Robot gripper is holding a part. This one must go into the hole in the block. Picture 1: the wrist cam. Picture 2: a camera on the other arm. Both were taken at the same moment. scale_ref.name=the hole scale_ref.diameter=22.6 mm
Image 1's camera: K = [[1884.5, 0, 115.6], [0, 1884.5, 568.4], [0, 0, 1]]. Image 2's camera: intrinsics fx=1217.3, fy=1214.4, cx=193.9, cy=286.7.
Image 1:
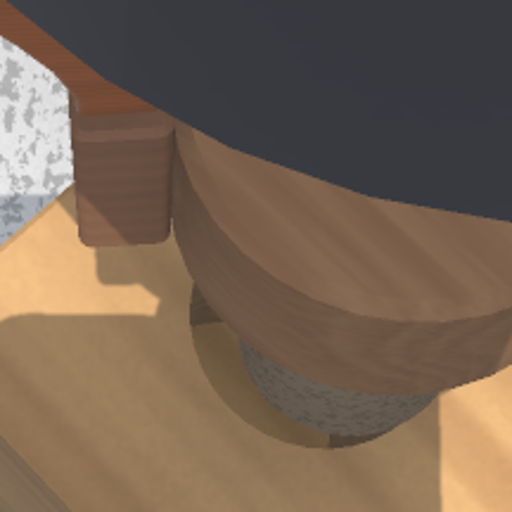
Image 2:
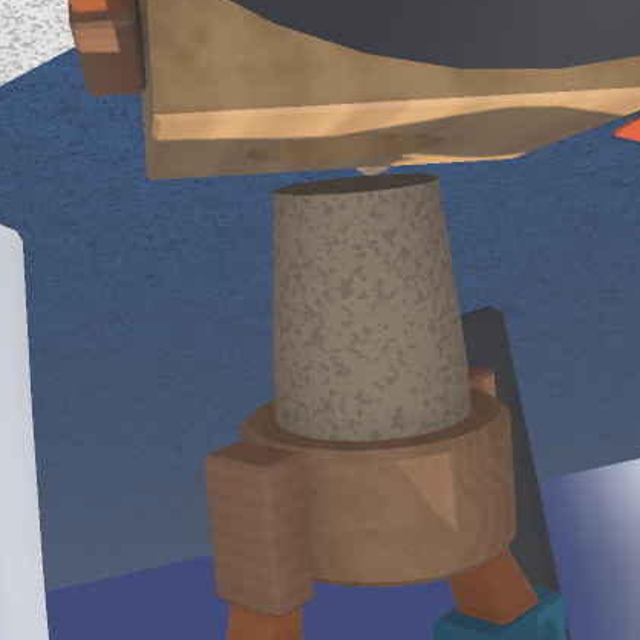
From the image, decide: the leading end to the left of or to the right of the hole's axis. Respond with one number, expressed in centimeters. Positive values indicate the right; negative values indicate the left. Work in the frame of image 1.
+0.1

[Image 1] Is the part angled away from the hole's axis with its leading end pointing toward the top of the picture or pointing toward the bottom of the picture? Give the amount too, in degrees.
Down, 6°

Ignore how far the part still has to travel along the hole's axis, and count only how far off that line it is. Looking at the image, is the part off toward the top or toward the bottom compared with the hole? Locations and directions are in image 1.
It's off toward the bottom of the image.

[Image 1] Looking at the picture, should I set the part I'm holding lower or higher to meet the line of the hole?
higher

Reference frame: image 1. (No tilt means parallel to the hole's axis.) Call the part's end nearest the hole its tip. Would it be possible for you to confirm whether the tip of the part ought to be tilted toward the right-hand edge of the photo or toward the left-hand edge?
It ought to be tilted toward the left-hand edge.

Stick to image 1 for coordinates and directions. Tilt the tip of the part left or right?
Left

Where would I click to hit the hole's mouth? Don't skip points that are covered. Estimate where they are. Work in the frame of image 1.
(319, 319)

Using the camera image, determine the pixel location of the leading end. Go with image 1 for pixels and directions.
(347, 331)

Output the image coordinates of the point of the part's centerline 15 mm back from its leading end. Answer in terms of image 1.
(368, 258)

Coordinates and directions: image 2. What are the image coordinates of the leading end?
(355, 184)

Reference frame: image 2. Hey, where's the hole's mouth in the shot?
(343, 148)

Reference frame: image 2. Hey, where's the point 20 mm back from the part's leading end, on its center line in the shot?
(368, 358)

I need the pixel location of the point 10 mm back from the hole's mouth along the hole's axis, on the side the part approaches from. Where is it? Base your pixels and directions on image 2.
(349, 236)

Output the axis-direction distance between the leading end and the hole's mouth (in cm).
0.4 cm

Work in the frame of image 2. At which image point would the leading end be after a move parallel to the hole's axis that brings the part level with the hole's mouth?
(352, 145)

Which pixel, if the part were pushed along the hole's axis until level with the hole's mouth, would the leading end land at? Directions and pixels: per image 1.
(334, 345)

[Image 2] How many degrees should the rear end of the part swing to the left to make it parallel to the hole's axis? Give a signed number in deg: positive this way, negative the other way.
+1

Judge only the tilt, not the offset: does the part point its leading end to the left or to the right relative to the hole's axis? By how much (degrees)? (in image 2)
Left, 1°
